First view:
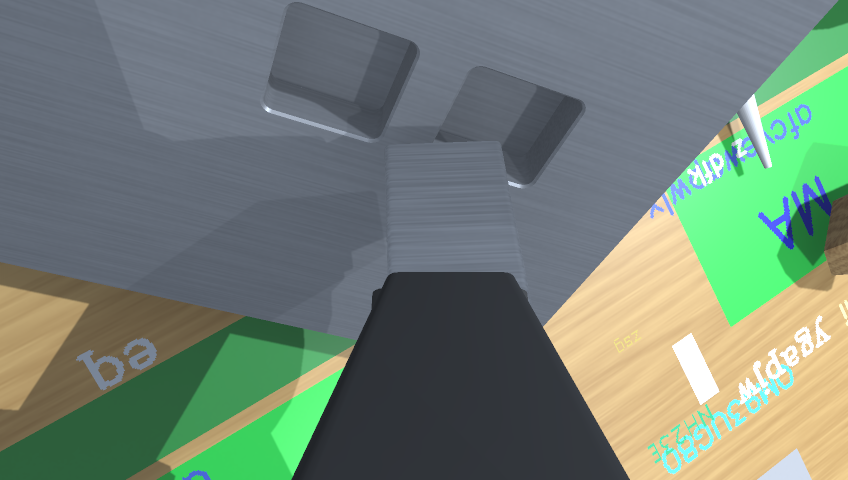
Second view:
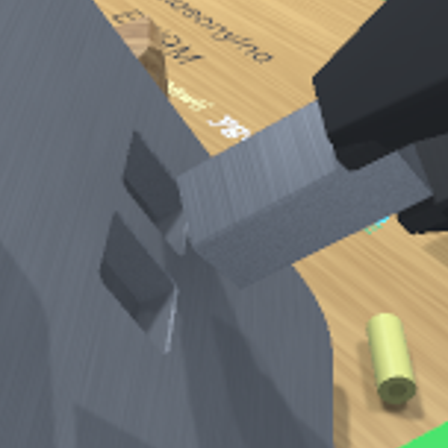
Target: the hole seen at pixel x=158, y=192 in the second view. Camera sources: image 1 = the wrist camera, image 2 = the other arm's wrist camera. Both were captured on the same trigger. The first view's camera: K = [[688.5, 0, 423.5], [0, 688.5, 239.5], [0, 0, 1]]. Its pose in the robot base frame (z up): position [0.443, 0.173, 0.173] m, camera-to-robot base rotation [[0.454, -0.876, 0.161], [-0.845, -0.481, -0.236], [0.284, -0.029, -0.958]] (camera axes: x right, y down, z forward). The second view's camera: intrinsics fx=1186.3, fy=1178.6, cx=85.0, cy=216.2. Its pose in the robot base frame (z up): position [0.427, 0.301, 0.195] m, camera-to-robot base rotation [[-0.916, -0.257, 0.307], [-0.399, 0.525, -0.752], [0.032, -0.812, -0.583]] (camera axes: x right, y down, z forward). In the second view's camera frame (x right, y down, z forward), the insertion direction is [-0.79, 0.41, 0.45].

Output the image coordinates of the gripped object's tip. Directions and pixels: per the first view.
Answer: x=441, y=184
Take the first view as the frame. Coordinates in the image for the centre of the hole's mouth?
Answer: x=503, y=132
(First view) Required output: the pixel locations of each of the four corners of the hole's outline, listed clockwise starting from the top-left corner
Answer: x=474, y=65, x=587, y=104, x=528, y=188, x=425, y=157
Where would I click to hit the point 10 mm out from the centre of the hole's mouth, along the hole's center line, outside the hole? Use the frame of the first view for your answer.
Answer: x=509, y=181
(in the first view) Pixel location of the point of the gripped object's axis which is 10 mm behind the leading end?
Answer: x=447, y=239
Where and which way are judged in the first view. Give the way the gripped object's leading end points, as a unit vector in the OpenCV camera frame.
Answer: [-0.05, -0.75, 0.66]
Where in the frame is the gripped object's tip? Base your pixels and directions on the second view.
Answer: x=209, y=232
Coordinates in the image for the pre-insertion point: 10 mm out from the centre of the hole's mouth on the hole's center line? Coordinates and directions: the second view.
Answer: x=209, y=165
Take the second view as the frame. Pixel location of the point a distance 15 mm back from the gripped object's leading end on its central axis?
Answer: x=291, y=190
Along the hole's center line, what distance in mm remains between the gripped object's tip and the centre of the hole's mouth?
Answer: 5.5 mm
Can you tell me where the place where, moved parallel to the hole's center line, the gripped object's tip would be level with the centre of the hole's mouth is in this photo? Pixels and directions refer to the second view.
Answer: x=180, y=246
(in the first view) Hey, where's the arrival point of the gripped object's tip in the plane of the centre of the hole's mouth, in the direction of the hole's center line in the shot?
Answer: x=441, y=158
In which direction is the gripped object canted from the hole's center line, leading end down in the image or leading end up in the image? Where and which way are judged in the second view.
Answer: down
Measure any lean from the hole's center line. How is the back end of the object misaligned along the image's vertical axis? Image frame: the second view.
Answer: Tilted up
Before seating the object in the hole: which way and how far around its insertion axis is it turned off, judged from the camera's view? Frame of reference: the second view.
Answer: counterclockwise 21°
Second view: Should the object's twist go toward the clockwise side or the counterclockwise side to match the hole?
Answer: clockwise
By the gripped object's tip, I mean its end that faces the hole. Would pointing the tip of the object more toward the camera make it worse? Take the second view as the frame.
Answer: Yes
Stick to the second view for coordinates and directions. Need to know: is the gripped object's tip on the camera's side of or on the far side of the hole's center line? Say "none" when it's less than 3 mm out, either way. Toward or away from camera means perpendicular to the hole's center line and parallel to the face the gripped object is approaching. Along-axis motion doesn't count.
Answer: none
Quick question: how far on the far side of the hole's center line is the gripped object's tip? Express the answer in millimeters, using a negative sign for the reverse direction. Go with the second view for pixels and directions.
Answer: -1.9
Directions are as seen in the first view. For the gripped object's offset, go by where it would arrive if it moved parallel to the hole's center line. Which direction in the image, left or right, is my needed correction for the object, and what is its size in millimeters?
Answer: Right, 8.9 mm
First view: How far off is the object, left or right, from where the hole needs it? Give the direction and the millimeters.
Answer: 8.9 mm left
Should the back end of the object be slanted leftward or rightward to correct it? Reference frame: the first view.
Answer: It should be slanted leftward.
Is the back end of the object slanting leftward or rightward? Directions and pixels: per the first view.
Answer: It slants rightward.
